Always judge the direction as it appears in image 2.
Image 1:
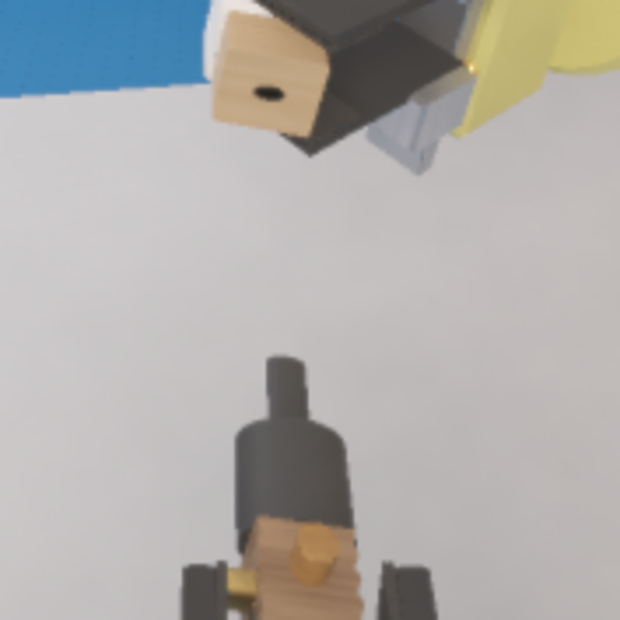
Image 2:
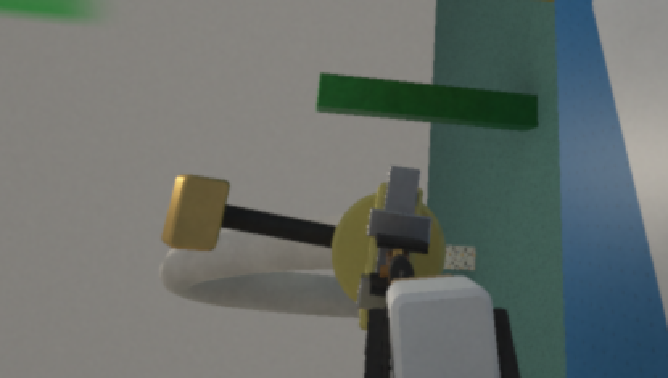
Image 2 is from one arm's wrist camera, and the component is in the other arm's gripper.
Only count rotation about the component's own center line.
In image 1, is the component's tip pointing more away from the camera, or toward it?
away
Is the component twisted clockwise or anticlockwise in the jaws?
anticlockwise
